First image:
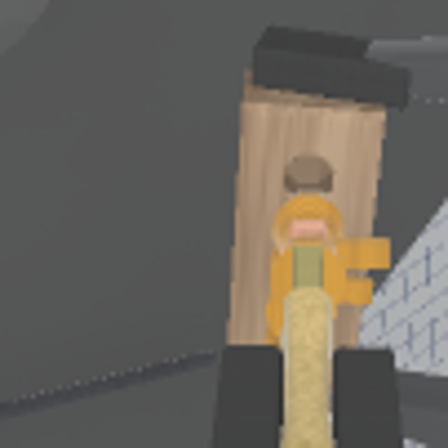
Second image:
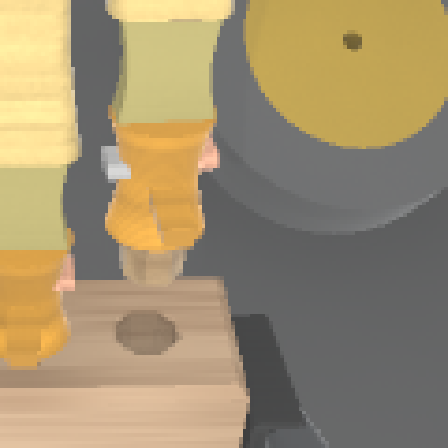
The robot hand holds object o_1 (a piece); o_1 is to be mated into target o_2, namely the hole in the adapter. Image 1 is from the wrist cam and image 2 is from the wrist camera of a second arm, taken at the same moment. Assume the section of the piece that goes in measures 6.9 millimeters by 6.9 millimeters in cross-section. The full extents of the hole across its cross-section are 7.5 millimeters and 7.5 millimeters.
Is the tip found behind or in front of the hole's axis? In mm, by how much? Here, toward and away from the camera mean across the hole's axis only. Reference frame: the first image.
0.2 mm behind
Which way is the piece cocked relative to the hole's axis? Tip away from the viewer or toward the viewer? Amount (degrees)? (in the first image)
0°
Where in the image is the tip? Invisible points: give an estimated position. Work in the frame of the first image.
(308, 209)
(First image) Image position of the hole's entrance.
(309, 179)
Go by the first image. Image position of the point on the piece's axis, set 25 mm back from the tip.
(308, 297)
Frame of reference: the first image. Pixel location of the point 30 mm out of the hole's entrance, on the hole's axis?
(308, 276)
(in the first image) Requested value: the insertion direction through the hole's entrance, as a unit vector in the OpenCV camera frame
[0.03, -0.45, 0.89]
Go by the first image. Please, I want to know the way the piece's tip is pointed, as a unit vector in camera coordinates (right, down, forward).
[0.03, -0.45, 0.89]
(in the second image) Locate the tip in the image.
(150, 267)
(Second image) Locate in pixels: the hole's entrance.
(146, 330)
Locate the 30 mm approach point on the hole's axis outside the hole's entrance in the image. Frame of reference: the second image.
(164, 120)
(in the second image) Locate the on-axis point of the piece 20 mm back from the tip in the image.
(162, 119)
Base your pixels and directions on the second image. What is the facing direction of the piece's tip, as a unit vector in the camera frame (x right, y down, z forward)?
[0.04, 0.81, 0.58]
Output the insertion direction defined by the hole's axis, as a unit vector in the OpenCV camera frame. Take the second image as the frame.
[0.04, 0.81, 0.58]
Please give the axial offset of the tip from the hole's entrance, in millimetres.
10.1
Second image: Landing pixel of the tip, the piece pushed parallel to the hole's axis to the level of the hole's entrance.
(145, 330)
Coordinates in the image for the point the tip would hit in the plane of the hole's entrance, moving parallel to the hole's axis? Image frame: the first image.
(308, 180)
